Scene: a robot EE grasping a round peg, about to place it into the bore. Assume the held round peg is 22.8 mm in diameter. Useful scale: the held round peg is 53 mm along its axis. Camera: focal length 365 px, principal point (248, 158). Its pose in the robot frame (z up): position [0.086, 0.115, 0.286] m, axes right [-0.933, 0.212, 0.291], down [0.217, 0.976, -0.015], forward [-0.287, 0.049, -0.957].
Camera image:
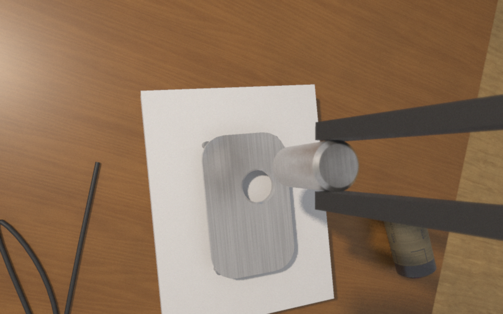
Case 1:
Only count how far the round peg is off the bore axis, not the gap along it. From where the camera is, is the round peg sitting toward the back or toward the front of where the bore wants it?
front
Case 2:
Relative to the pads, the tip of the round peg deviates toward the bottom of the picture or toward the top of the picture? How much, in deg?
1° down
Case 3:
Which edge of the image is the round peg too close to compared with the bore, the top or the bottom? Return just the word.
top
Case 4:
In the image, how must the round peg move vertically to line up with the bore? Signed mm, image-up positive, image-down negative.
-14.2 mm
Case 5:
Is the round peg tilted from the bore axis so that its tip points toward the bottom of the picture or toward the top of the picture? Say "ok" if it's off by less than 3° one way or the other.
ok
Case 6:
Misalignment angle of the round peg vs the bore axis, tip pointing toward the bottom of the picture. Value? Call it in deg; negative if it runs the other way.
1
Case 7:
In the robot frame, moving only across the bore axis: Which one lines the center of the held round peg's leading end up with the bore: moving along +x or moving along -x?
+x
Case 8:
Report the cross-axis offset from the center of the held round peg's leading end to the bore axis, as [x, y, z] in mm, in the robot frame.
[3.0, 14.0, 0.0]
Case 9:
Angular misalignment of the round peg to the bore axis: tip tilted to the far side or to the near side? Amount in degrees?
1° to the far side
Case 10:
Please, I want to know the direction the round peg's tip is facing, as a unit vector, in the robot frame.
[-0.01, 0.02, -1.00]
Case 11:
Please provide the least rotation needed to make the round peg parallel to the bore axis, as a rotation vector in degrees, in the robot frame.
[-1, 0, 0]
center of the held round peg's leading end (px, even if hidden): (290, 166)
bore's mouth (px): (258, 186)
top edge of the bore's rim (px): (260, 170)
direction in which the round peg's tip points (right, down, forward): [-0.28, 0.03, 0.96]
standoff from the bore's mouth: 56.9 mm
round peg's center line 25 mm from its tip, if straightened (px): (310, 167)
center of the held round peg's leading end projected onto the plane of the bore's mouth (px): (258, 166)
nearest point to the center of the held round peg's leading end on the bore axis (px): (290, 192)
